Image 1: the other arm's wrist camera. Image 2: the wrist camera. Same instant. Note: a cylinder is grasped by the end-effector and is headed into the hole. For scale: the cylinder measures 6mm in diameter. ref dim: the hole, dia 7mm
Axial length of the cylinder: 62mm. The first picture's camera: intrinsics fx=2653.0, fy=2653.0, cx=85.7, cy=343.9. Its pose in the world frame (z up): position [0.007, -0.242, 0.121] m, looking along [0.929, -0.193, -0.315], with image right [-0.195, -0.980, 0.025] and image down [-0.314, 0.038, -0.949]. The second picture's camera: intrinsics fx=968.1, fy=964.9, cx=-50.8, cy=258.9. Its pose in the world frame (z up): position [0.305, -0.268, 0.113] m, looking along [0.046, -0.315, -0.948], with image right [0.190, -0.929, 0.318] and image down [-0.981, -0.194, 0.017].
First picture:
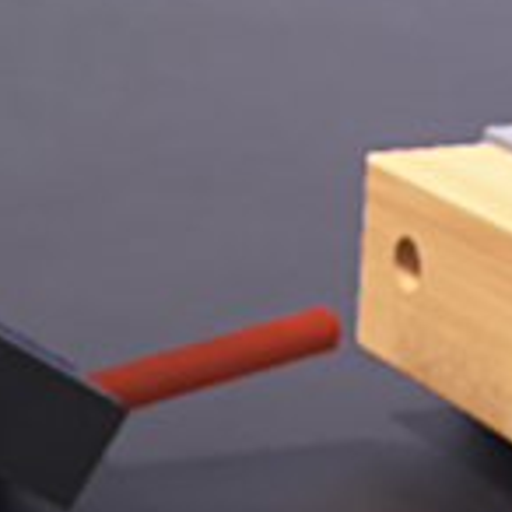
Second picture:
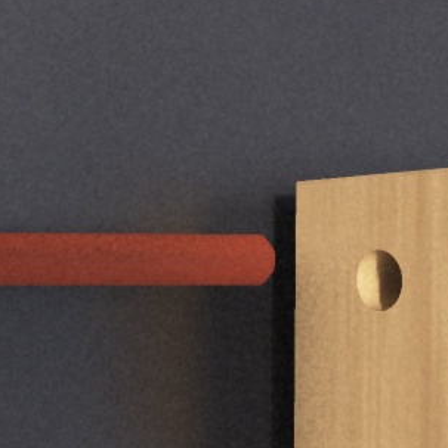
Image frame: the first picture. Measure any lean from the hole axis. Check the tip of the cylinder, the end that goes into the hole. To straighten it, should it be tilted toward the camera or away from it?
Away from it

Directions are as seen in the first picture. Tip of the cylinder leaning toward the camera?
Yes

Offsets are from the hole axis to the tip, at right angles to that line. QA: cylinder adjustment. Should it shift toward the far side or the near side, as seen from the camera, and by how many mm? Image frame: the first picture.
Near side, 4.8 mm

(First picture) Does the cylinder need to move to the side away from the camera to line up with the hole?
No

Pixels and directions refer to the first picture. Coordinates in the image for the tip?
(334, 325)

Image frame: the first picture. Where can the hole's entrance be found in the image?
(406, 262)

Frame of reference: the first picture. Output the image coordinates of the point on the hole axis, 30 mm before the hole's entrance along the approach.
(193, 284)

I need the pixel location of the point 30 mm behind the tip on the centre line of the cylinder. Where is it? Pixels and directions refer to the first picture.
(120, 388)

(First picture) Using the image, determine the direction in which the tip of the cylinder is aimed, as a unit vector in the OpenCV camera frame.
[0.91, -0.26, 0.31]

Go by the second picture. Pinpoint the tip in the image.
(267, 259)

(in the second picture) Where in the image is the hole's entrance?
(378, 280)

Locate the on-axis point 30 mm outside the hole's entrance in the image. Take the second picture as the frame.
(143, 283)

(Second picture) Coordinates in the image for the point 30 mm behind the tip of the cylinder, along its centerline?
(18, 259)

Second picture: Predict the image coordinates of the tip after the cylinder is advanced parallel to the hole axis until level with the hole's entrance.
(328, 259)

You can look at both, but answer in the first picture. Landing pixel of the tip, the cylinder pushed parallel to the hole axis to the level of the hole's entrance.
(394, 318)

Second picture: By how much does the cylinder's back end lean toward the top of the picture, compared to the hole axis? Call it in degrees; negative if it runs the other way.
0.5
